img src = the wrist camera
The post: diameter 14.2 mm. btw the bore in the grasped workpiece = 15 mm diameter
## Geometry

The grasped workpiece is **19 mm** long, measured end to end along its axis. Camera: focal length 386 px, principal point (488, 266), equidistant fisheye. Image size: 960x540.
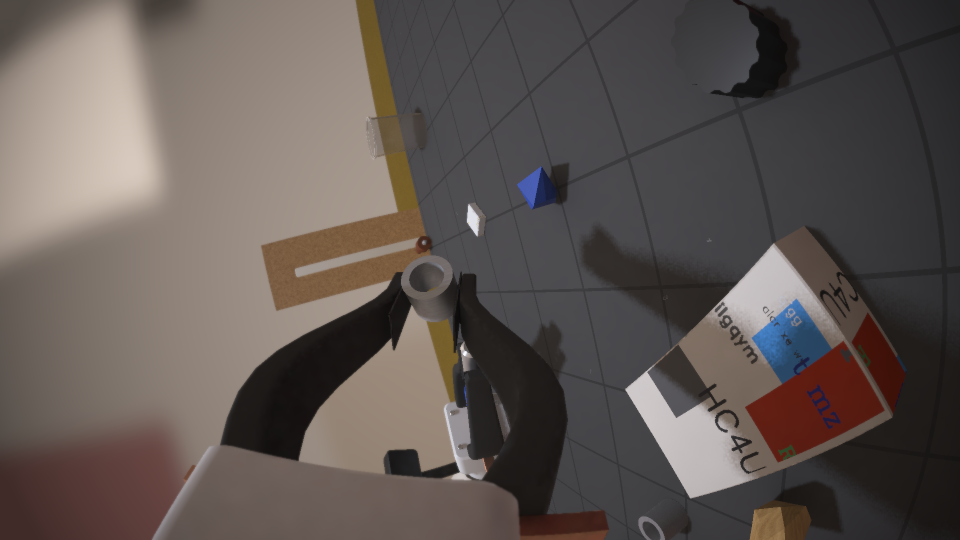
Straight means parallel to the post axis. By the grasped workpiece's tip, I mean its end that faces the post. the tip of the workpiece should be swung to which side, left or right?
left
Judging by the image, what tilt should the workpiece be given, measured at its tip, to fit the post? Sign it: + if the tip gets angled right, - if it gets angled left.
-7.6°
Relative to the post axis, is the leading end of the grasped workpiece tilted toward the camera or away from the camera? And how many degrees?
Away, 9.1 degrees
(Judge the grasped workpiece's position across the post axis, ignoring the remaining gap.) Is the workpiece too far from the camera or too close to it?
Too close to the camera, by 16.6 mm.
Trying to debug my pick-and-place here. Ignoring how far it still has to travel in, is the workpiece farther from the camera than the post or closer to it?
Closer
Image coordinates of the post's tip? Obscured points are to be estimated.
(472, 346)
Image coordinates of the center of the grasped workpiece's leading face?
(437, 300)
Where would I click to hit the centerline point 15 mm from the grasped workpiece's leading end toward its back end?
(429, 282)
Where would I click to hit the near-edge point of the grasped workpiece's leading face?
(440, 321)
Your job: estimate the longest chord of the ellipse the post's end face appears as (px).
17 px
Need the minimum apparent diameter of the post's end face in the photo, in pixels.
14 px
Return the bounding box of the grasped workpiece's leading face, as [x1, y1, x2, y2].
[414, 280, 461, 322]
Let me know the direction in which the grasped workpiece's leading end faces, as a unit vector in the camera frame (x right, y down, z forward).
[0.13, 0.59, 0.80]
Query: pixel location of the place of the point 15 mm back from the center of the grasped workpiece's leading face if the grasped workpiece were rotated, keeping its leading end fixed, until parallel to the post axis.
(433, 277)
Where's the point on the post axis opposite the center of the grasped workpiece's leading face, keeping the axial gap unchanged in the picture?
(465, 271)
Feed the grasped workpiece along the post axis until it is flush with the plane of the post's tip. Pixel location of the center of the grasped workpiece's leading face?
(450, 372)
